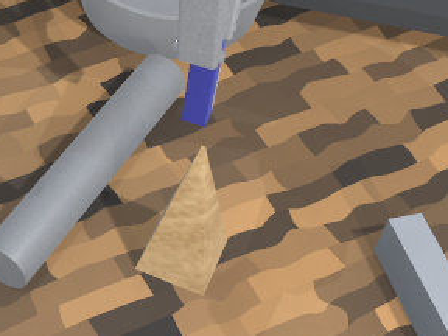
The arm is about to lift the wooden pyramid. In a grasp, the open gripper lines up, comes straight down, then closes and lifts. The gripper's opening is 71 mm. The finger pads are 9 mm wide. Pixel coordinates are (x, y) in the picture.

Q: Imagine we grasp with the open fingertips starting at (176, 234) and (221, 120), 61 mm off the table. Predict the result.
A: It's held firmly, and lifts cleanly.
